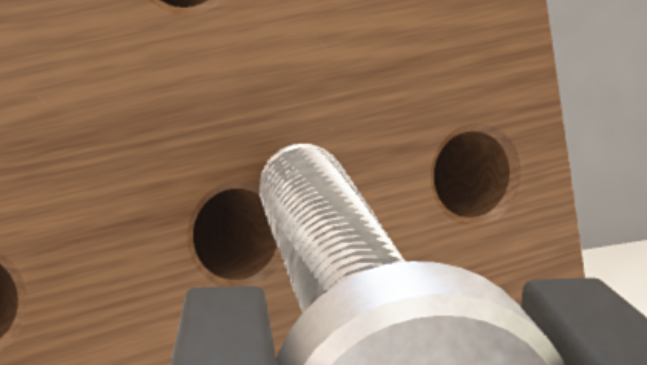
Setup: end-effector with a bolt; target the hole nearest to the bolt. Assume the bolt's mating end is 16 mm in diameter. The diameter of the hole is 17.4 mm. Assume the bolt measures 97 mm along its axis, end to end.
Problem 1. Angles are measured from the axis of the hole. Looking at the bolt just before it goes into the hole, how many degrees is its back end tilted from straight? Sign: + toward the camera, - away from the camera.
+13°
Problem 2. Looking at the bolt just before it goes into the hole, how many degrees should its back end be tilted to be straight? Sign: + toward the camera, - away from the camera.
-13°
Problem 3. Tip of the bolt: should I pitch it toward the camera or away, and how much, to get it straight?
Toward, 13°
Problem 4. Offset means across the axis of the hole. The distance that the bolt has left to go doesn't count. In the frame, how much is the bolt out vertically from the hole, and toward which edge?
11 mm, toward the top edge
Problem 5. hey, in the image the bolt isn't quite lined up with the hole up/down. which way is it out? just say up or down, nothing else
up
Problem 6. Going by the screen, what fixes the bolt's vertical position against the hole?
Bring it lower
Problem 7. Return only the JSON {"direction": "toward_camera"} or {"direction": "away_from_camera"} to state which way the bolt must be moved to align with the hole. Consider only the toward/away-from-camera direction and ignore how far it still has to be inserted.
{"direction": "toward_camera"}
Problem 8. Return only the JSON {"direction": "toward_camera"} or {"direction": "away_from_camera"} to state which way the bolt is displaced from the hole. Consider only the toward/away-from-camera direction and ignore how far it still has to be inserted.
{"direction": "away_from_camera"}
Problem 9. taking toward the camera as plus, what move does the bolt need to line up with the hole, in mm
+8 mm
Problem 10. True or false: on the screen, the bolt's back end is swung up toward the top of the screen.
False
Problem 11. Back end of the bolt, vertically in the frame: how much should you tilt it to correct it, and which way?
15°, up
